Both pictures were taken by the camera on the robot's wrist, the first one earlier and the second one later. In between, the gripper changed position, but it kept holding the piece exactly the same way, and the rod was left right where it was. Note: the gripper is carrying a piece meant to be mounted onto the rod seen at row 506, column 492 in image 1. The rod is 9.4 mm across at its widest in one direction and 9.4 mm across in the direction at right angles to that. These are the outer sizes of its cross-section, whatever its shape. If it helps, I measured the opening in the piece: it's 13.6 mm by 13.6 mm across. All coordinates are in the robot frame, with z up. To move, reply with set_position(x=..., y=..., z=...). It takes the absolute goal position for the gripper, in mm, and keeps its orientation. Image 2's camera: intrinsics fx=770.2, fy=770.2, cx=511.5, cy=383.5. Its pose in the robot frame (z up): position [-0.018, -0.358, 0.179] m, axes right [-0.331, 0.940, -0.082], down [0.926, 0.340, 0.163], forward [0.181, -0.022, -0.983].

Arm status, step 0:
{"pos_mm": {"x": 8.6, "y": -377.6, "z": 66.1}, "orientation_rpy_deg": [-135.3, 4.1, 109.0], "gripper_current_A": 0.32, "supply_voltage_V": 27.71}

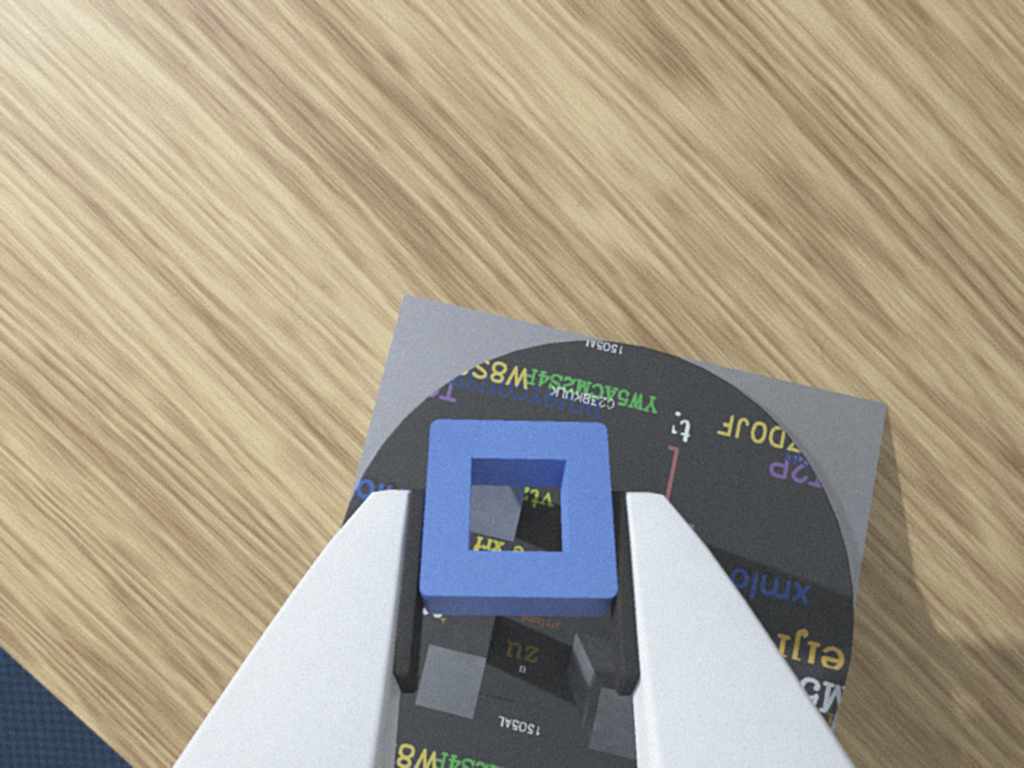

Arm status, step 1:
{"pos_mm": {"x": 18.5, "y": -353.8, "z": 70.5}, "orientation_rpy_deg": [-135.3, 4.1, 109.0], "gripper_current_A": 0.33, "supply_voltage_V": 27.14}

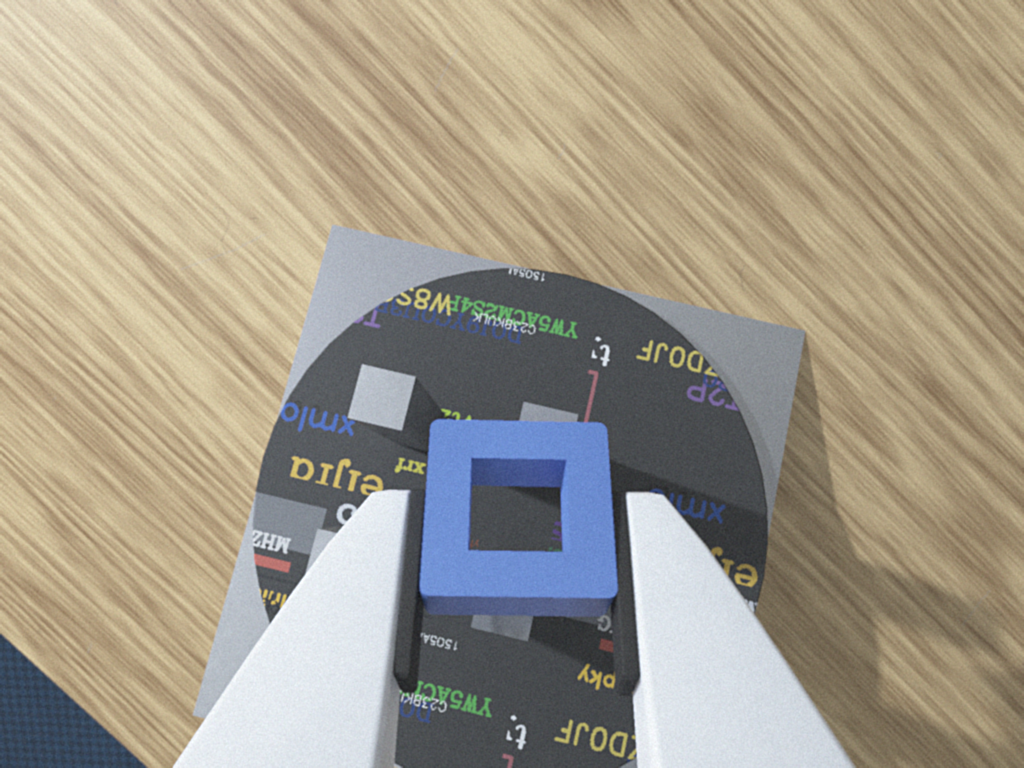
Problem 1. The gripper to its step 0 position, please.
set_position(x=8.6, y=-377.6, z=66.1)
